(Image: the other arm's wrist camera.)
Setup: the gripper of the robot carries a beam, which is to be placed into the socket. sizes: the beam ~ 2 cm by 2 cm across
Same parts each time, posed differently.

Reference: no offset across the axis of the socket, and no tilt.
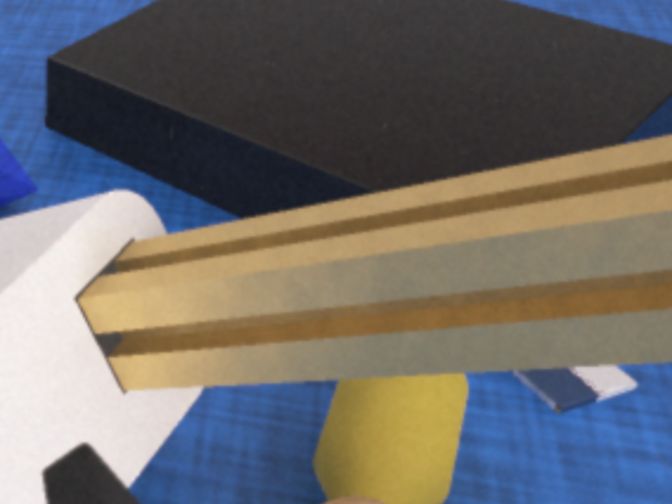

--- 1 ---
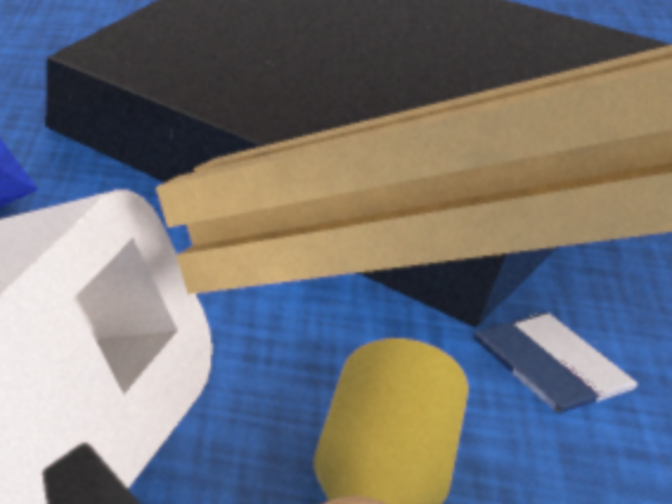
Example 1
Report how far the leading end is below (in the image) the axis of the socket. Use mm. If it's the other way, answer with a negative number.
-14.2
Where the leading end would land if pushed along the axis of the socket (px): x=154, y=234

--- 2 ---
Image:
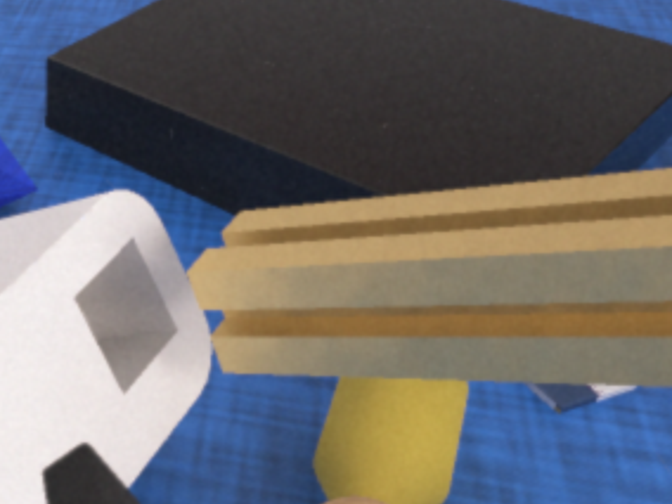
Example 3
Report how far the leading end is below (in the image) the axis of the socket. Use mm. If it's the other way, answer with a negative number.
-1.8
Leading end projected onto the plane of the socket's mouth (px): x=138, y=304

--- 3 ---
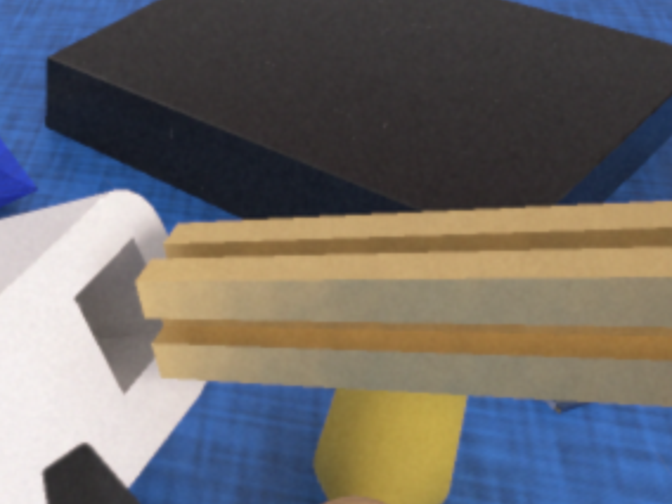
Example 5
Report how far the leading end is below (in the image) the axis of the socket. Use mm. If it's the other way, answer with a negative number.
-1.7
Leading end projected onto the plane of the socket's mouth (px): x=131, y=305

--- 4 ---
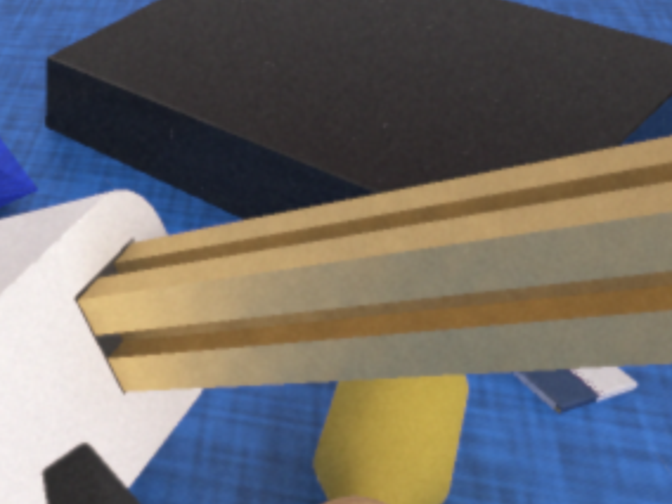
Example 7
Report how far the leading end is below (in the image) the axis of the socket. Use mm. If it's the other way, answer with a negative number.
0.2
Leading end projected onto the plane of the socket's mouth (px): x=128, y=316

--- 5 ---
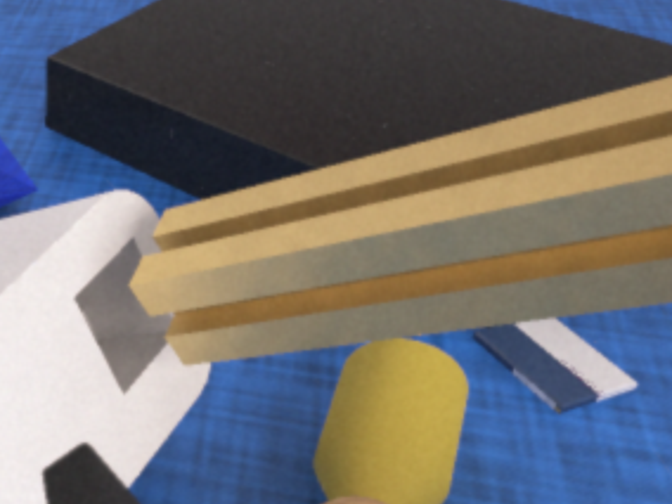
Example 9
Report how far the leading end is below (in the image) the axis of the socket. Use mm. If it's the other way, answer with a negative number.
-3.8
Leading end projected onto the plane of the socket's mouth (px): x=134, y=293

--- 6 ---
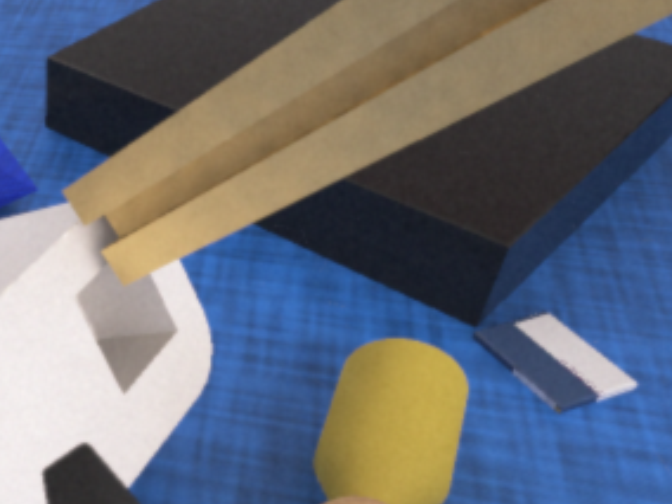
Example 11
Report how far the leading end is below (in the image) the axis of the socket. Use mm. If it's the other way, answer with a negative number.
-18.1
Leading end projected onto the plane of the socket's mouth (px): x=111, y=218
